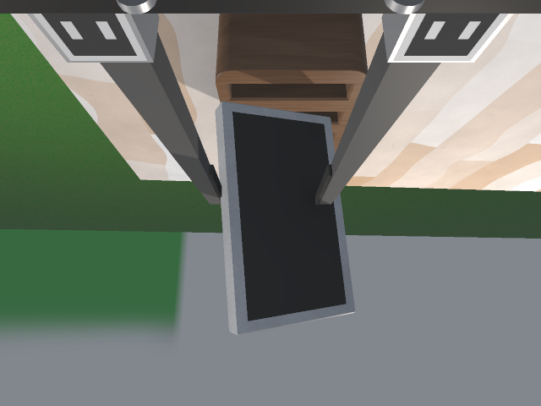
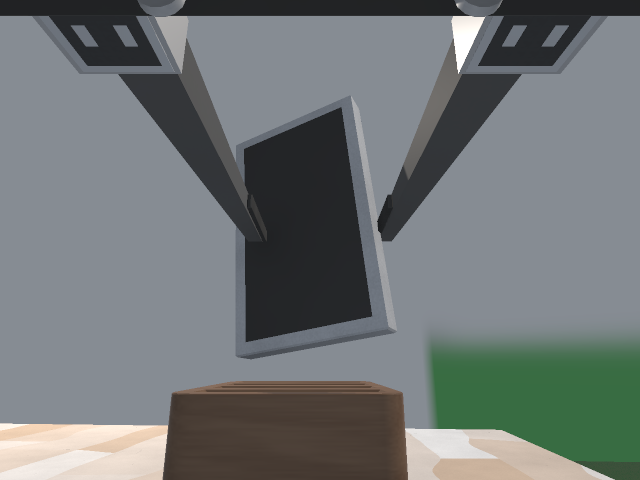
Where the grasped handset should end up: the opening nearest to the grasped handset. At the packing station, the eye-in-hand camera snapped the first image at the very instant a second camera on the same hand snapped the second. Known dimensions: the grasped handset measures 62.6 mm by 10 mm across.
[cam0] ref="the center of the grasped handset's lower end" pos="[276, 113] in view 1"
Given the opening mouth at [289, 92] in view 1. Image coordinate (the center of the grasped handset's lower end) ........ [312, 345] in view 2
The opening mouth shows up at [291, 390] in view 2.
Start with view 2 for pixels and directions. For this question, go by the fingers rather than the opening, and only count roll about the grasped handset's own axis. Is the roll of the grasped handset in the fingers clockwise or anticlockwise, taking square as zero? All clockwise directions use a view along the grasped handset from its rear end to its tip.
clockwise

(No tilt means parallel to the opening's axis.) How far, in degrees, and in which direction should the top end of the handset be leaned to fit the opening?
5° to the right

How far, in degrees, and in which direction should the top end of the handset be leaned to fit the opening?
5° to the right

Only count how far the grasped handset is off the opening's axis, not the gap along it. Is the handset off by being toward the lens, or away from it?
Toward the lens, 5 mm.

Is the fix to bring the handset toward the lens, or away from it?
Away from the lens, 5 mm.

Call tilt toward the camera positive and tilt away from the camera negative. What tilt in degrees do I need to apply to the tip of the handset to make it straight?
-8°

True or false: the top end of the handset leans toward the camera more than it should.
False

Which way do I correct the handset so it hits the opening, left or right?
left

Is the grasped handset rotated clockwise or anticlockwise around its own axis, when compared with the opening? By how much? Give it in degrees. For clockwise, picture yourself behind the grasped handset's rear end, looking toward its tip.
27 degrees clockwise

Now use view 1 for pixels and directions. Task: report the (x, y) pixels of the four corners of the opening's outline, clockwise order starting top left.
[228, 85], [352, 85], [347, 99], [231, 99]

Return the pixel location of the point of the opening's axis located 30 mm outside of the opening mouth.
[290, 141]

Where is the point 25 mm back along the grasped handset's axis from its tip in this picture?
[280, 159]

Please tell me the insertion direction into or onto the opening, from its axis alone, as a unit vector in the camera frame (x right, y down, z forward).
[0.00, -0.95, 0.30]

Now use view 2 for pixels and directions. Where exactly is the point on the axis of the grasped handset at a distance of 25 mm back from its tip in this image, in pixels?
[307, 281]

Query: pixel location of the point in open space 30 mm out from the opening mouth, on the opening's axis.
[293, 308]

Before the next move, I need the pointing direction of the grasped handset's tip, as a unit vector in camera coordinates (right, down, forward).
[0.09, 0.90, -0.42]

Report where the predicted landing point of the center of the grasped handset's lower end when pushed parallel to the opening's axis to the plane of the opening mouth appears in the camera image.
[311, 391]

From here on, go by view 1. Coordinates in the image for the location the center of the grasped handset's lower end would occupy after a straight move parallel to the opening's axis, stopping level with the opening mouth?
[275, 87]
